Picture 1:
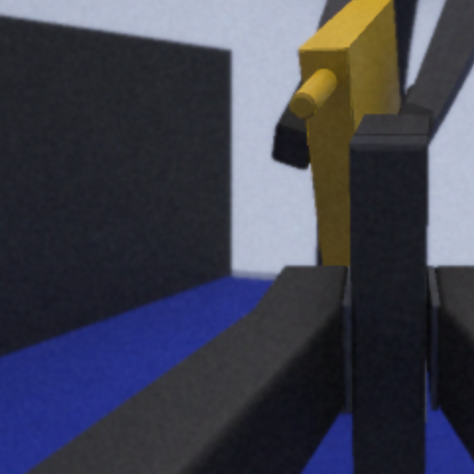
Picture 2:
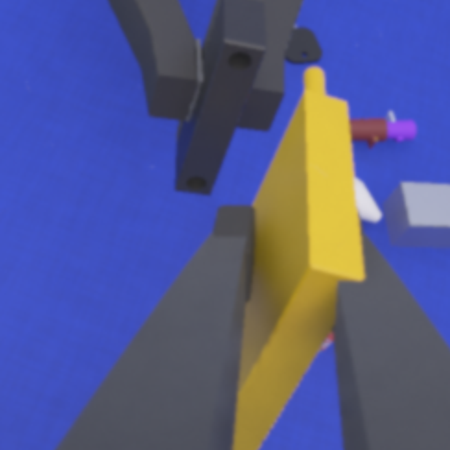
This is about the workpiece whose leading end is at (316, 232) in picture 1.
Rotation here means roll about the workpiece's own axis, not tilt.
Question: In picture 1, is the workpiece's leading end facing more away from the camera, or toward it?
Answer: Toward
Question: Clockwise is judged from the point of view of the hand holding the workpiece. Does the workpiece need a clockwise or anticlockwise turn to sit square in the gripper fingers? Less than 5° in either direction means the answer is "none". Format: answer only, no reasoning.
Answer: Anticlockwise
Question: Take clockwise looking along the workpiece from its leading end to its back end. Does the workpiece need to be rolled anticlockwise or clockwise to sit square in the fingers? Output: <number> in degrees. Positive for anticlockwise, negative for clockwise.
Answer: -20
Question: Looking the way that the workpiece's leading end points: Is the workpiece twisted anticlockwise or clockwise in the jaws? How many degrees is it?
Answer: 20° clockwise
